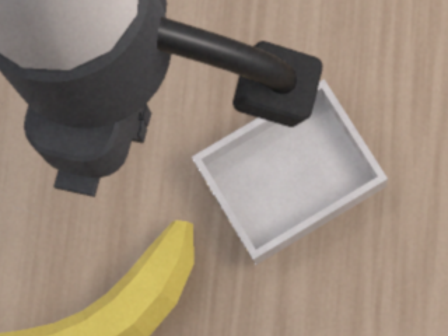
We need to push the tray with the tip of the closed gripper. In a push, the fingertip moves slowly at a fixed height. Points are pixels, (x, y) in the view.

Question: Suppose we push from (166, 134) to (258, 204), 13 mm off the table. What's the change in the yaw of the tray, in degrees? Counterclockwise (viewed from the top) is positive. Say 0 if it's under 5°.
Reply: 33
